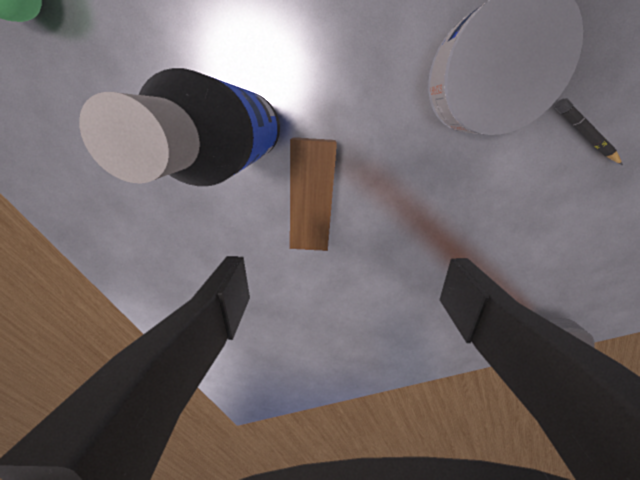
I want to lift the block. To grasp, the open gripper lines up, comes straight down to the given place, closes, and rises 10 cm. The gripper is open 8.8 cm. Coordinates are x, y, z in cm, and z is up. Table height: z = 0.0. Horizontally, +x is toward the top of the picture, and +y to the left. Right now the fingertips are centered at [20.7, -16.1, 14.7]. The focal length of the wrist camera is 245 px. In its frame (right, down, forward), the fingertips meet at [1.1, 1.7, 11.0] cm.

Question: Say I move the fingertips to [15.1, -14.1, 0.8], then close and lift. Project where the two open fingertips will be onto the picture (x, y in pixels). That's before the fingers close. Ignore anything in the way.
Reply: [272, 244] and [355, 245]

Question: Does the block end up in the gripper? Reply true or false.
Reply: true
